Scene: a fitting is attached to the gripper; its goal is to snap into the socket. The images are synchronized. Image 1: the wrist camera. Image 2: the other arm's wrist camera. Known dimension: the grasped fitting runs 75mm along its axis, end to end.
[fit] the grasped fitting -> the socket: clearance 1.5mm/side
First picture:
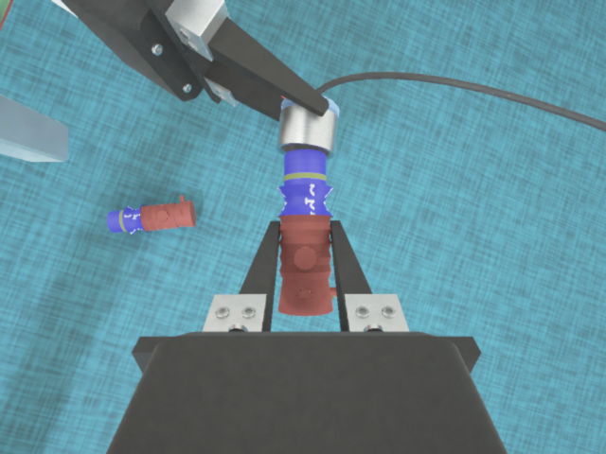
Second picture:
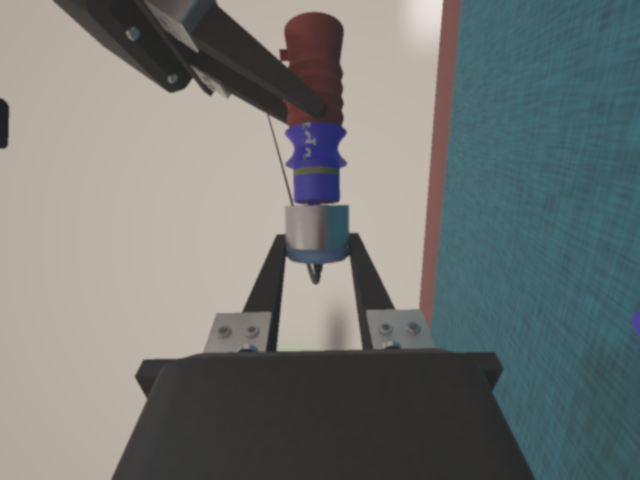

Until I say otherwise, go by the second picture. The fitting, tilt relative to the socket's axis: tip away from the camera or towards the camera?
towards
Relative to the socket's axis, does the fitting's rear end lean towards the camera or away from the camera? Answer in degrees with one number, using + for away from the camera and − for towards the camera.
7
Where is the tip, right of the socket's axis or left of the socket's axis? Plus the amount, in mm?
0 mm
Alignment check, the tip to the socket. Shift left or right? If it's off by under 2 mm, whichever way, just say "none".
none
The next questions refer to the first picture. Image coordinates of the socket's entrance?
x=305, y=152
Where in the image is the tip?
x=304, y=155
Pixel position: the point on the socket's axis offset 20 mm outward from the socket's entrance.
x=300, y=192
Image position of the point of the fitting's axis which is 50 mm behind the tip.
x=305, y=257
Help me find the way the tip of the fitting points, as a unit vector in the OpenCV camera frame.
[0.00, -1.00, 0.04]
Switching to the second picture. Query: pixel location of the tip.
x=317, y=202
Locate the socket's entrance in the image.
x=316, y=205
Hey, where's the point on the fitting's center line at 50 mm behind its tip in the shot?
x=315, y=89
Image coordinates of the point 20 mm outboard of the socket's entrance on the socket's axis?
x=316, y=159
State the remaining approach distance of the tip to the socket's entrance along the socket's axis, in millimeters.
1 mm
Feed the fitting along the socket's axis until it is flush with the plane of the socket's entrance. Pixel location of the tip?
x=317, y=205
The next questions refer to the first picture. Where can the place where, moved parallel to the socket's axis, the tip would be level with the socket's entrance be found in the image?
x=305, y=152
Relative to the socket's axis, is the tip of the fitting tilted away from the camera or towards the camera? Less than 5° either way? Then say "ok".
ok
